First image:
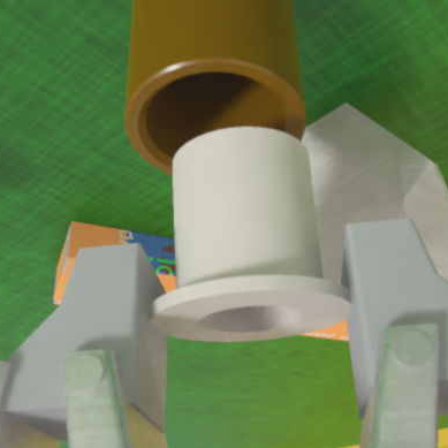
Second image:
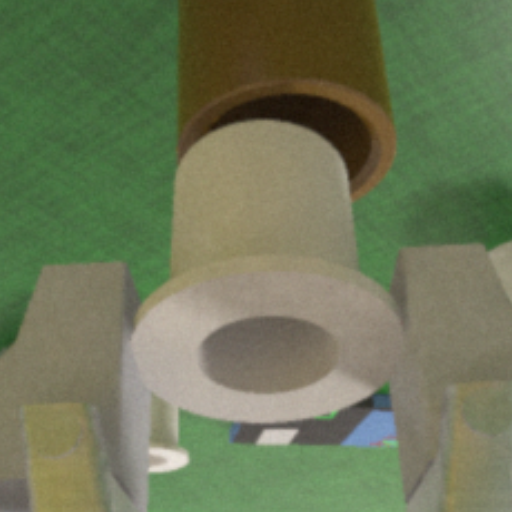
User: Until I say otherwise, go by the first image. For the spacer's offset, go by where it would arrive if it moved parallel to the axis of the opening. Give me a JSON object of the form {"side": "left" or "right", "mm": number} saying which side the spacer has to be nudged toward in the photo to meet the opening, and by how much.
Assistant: {"side": "left", "mm": 3.8}
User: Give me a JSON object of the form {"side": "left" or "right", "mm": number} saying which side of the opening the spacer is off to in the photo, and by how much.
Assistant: {"side": "right", "mm": 3.8}
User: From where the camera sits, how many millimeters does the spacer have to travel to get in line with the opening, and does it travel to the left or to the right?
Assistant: 3.8 mm, to the left
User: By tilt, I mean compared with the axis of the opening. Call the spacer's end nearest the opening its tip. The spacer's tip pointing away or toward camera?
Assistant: toward
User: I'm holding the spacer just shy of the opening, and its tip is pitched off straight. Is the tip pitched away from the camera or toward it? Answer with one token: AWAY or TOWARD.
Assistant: TOWARD
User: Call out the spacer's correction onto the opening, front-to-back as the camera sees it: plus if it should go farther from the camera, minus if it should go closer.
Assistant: -1.6 mm
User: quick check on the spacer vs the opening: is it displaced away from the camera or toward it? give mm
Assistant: away from the camera, 1.6 mm
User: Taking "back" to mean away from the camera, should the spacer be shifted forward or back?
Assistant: forward
